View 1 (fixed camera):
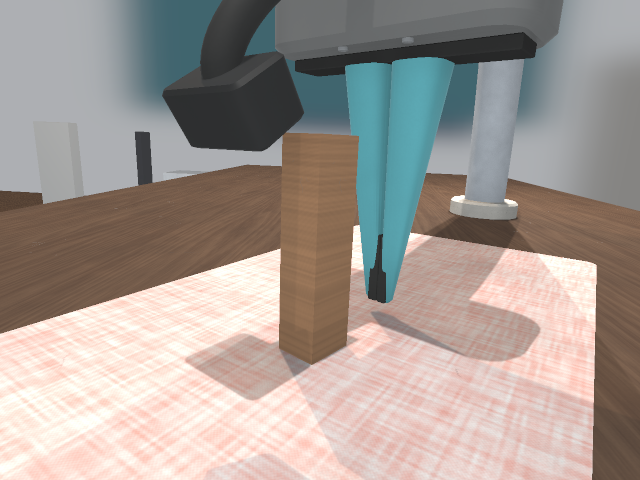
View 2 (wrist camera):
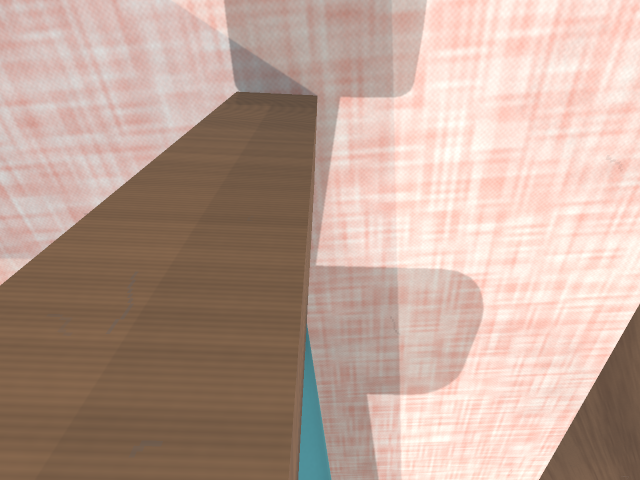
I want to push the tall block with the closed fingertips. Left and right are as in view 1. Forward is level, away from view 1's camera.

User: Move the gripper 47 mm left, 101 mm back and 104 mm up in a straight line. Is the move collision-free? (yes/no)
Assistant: no
